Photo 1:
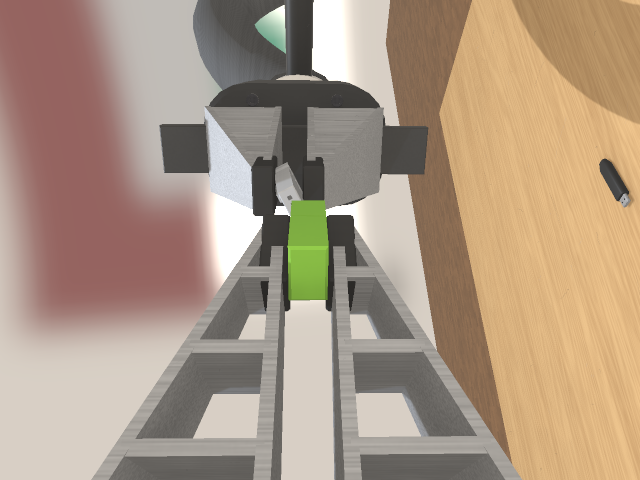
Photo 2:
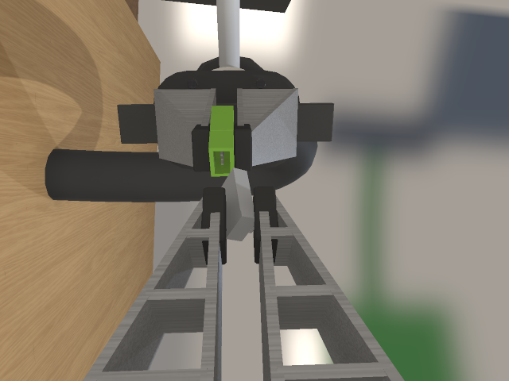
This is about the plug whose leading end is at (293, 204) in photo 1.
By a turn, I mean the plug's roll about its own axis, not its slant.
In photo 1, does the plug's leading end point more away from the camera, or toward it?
toward

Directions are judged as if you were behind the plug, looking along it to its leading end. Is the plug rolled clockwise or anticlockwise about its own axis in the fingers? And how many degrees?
clockwise, 26 deg

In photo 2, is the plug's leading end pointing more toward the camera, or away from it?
away
